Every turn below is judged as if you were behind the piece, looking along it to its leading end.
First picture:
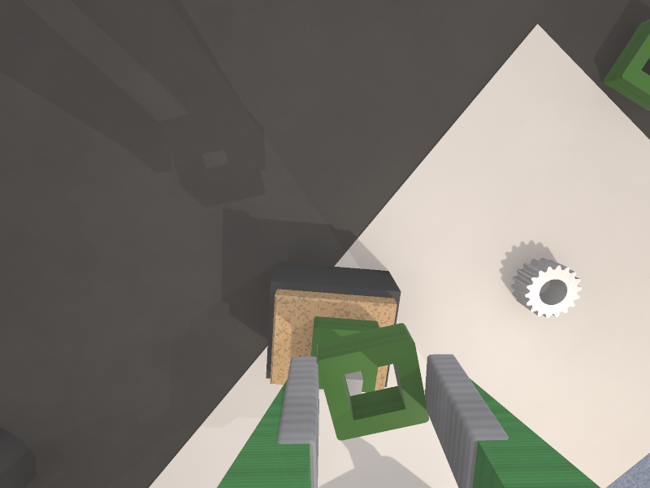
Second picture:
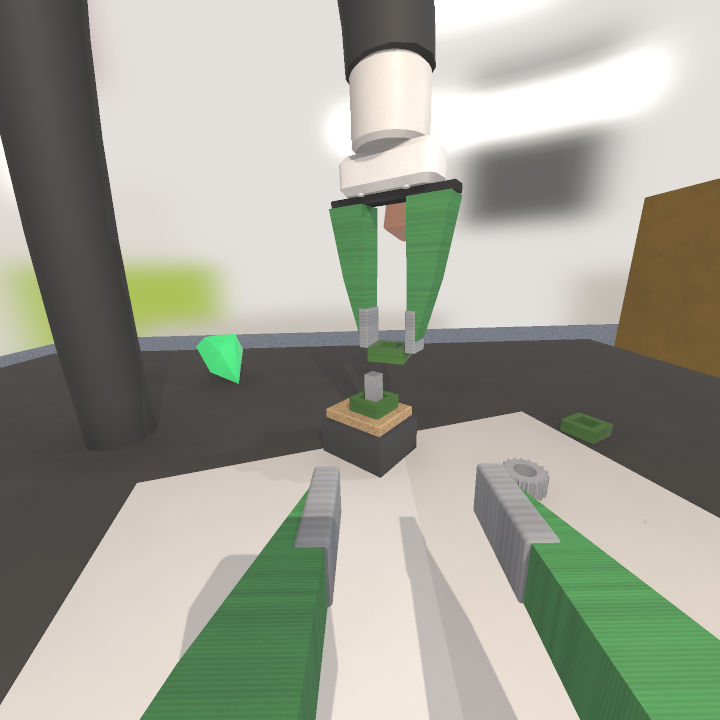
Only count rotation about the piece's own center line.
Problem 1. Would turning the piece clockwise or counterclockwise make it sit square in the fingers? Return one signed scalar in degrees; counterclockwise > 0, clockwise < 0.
-12
